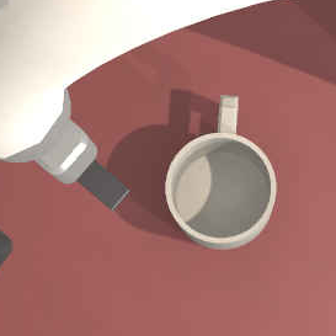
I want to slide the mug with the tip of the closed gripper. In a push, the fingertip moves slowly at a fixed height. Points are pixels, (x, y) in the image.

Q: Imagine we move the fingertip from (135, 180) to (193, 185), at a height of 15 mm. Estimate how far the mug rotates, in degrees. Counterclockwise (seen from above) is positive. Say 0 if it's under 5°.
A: 0
